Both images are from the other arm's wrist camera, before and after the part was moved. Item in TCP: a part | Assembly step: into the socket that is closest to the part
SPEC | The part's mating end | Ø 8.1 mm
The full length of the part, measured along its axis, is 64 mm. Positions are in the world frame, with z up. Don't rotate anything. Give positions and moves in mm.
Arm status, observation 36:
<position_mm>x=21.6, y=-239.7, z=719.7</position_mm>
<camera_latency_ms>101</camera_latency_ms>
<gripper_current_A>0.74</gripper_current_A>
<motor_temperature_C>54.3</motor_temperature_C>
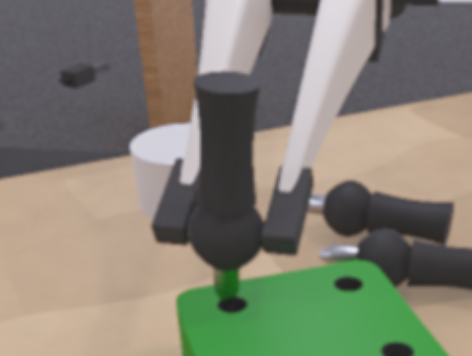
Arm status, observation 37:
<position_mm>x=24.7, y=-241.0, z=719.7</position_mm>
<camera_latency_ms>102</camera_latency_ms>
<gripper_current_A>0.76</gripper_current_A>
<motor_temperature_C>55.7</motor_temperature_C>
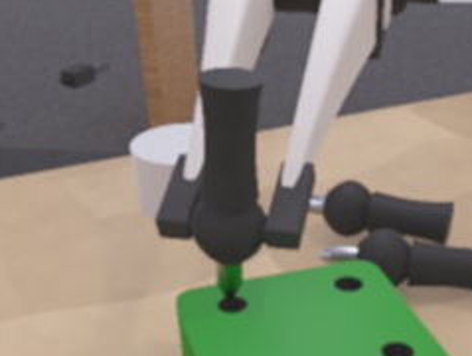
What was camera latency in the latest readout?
102 ms

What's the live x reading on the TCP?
24.7 mm

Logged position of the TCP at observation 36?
x=21.6, y=-239.7, z=719.7
